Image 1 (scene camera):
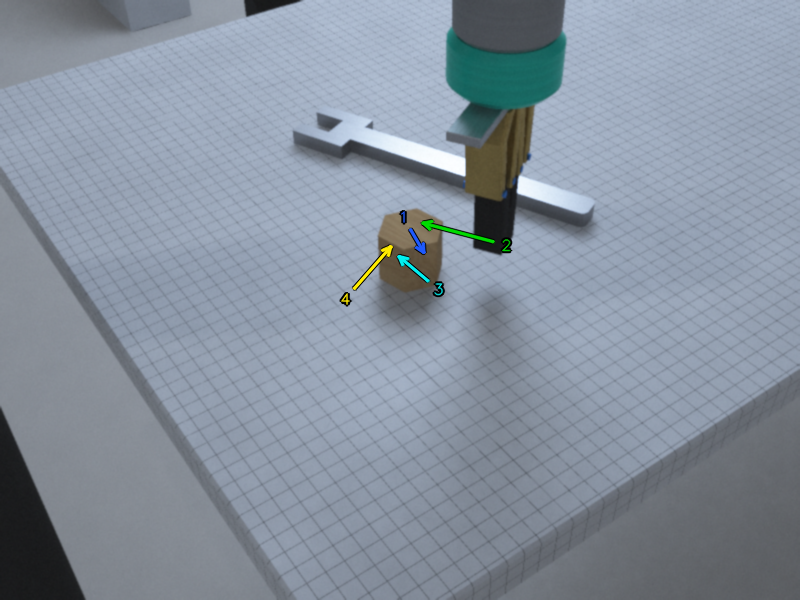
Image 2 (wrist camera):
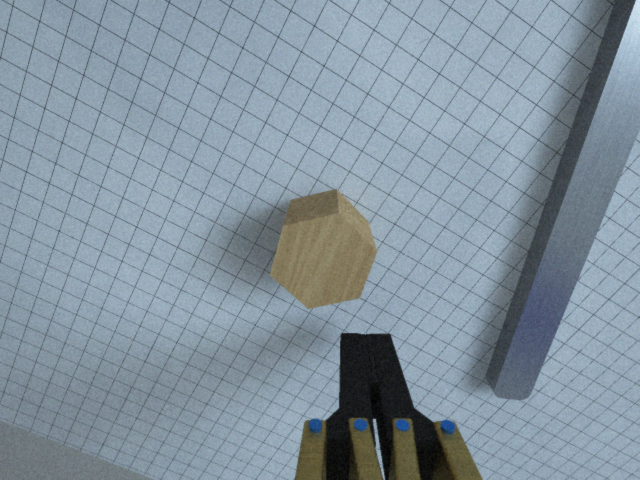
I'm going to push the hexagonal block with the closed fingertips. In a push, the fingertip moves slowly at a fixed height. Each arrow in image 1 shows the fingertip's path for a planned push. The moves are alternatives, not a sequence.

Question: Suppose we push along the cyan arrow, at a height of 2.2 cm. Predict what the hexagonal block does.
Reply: It slides, and turns clockwise by about 35° (seen from above).

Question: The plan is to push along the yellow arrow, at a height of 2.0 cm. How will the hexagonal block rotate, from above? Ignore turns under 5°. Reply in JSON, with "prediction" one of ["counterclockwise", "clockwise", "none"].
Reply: {"prediction": "clockwise"}

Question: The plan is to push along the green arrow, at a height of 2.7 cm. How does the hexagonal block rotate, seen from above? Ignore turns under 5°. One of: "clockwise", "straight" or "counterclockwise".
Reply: counterclockwise
